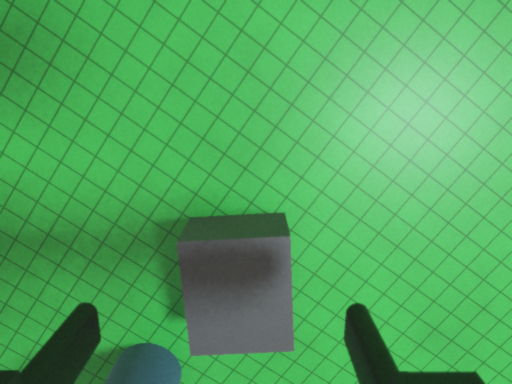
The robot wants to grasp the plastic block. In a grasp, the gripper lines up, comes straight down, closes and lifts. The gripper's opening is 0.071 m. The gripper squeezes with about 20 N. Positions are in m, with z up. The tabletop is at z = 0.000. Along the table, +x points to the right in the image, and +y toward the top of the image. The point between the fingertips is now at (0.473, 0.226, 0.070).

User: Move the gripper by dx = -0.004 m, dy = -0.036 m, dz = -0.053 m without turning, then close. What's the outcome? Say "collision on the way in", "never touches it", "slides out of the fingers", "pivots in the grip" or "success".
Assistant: success

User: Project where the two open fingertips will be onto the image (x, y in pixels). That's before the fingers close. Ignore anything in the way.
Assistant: (149, 321) and (304, 321)

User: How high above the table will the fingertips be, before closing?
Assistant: 0.018 m

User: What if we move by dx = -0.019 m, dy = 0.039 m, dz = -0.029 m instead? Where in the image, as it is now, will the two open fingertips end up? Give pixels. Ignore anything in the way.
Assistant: (68, 172) and (276, 172)

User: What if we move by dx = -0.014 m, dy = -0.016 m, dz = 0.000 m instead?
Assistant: (60, 369) and (293, 370)
